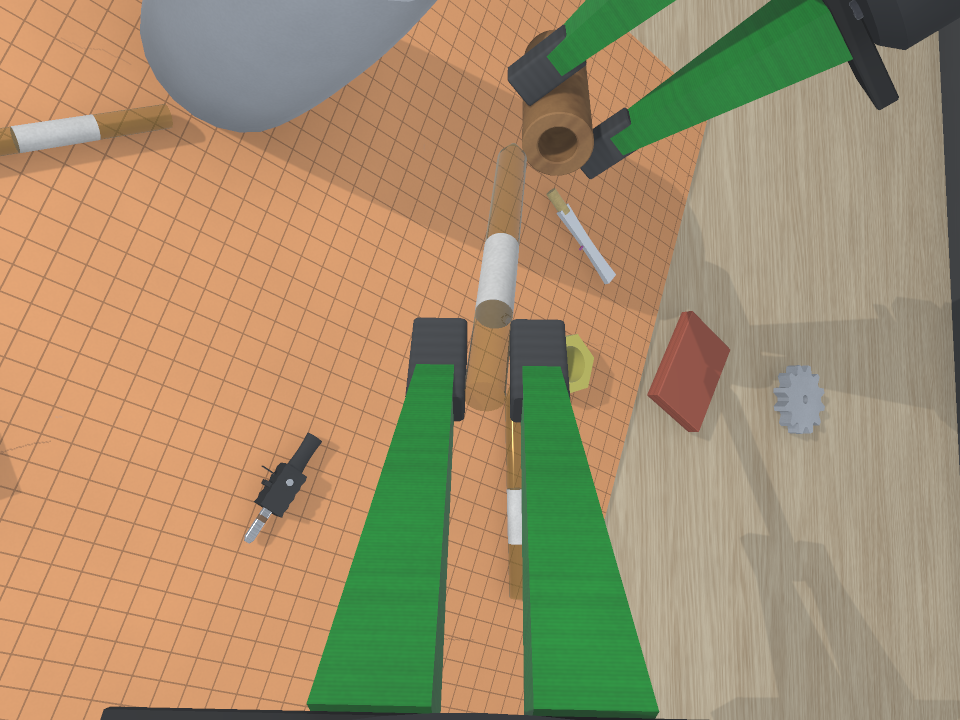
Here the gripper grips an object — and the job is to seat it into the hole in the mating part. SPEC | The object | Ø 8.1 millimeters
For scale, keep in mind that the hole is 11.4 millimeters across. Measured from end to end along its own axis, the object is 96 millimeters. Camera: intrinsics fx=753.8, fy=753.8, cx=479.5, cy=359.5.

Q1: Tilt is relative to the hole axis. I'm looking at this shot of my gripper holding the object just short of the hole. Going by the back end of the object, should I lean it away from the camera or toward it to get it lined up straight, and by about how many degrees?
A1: Away from the camera, 3°
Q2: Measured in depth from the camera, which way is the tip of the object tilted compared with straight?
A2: Away from the camera
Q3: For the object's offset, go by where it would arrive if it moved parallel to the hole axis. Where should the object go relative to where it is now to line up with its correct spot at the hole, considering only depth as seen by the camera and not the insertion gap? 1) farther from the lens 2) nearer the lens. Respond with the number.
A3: 1
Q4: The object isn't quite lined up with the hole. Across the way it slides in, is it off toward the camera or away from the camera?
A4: toward
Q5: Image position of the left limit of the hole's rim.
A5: [538, 146]
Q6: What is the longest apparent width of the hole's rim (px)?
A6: 40
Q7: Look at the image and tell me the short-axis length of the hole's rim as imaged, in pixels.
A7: 35
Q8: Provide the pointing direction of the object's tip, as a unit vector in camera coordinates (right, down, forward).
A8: [0.09, -0.70, 0.71]
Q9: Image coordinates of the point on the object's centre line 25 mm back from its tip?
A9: [508, 194]
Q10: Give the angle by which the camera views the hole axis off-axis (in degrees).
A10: 31
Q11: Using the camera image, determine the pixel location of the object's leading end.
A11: [513, 146]
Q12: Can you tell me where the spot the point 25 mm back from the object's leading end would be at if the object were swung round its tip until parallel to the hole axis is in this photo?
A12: [511, 198]
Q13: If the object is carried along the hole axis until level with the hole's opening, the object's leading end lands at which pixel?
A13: [514, 134]
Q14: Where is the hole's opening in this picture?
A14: [557, 145]
